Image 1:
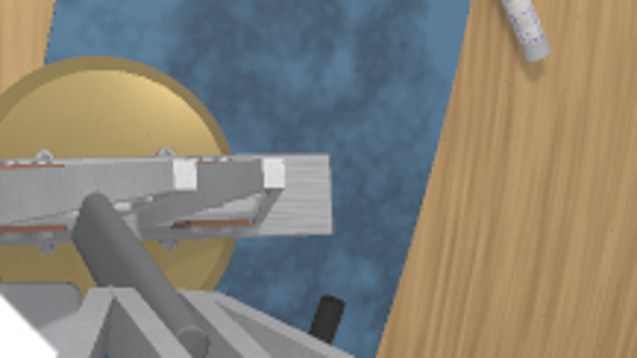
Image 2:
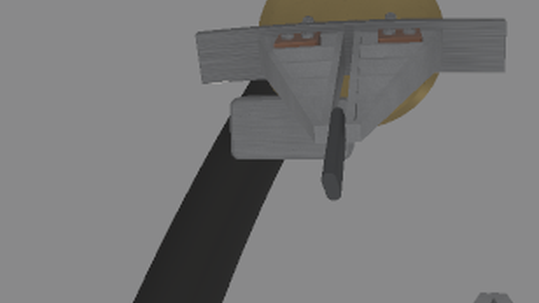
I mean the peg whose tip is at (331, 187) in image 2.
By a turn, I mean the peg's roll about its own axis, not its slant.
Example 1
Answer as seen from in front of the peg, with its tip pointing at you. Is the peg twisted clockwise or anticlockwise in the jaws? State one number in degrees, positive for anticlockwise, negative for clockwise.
13
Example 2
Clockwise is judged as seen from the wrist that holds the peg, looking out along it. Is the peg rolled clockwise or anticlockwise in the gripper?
clockwise
